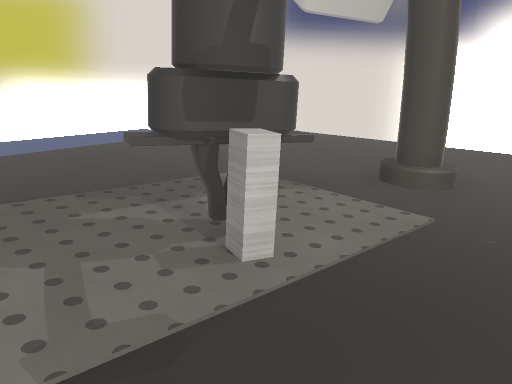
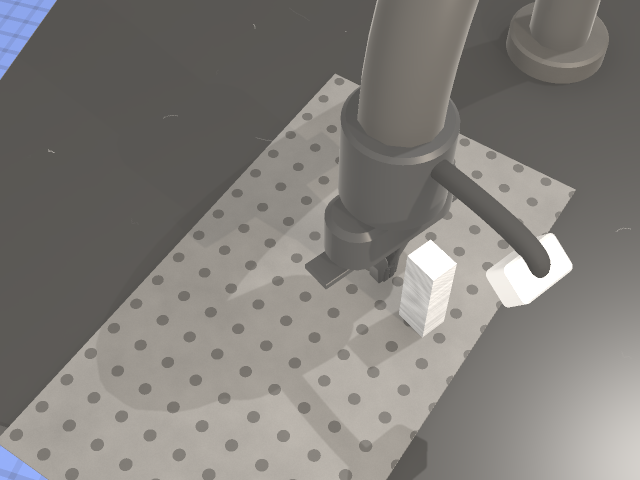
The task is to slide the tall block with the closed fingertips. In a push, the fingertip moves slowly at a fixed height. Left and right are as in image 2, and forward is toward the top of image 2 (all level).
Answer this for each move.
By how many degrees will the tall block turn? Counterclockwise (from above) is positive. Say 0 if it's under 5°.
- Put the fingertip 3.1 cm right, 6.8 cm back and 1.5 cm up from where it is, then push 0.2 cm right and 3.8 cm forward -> 38
